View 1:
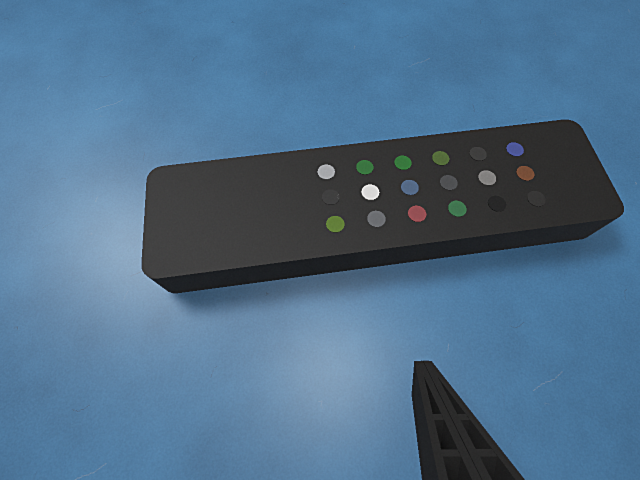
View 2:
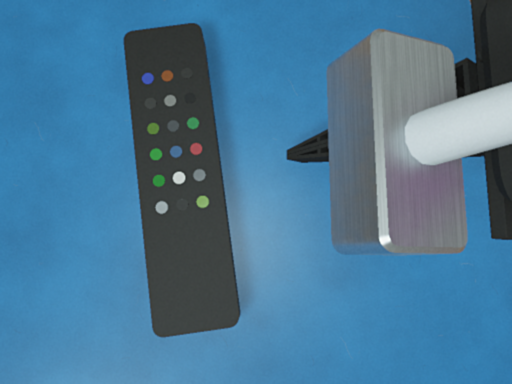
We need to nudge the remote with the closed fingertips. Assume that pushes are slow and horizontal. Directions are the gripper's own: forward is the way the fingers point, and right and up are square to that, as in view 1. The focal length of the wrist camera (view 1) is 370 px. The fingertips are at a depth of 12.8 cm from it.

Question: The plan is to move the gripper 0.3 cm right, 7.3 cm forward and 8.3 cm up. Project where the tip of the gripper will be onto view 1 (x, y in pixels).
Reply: (400, 124)

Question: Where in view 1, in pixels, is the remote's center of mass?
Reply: (376, 203)

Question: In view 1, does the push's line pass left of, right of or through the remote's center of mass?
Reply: Right of it

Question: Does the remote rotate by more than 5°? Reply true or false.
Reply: true

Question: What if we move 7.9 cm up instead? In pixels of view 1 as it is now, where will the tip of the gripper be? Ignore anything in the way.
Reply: (442, 141)

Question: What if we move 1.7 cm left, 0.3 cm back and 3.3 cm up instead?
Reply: (378, 296)

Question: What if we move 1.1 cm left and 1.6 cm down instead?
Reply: (386, 414)

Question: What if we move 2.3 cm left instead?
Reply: (355, 378)
